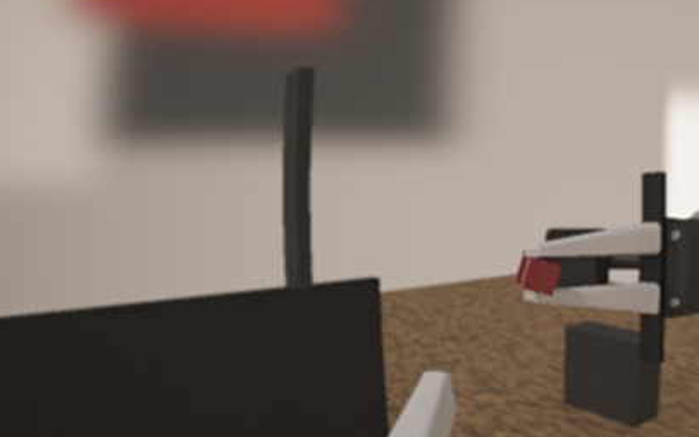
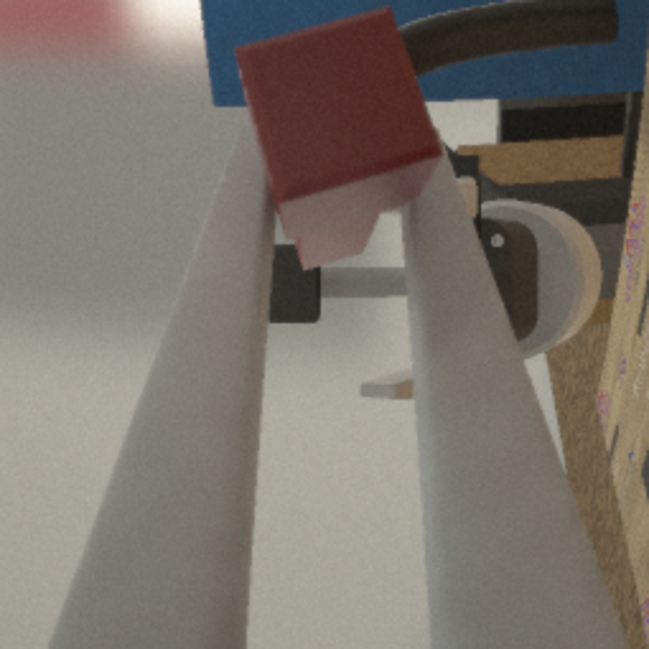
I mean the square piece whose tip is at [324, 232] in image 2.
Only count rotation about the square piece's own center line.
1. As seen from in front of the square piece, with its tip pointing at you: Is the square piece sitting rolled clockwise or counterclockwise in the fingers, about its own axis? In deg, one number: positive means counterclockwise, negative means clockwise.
-17

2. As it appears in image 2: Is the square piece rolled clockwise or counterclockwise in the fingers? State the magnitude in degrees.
Counterclockwise, 17°
